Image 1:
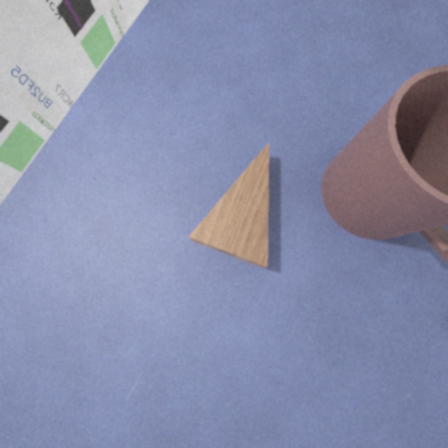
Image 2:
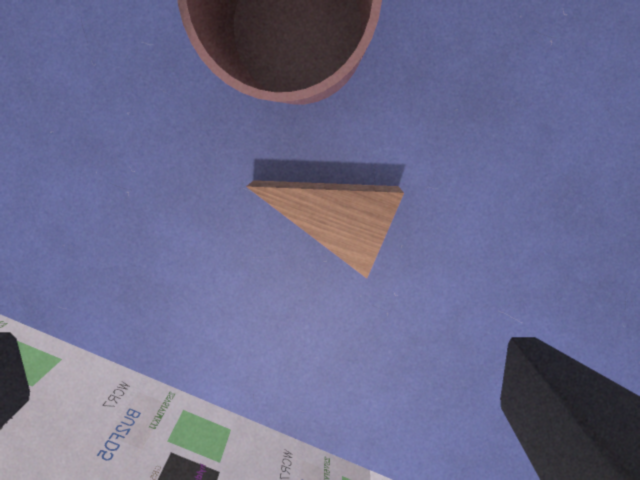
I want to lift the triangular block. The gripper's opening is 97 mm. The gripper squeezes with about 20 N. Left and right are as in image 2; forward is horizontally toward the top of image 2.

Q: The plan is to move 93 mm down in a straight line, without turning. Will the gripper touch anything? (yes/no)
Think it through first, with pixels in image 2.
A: Path of the gripper's tip: [258, 368] to [298, 235]
Height above the table: 190 mm to 96 mm
Nothing is in the way.
Answer: no
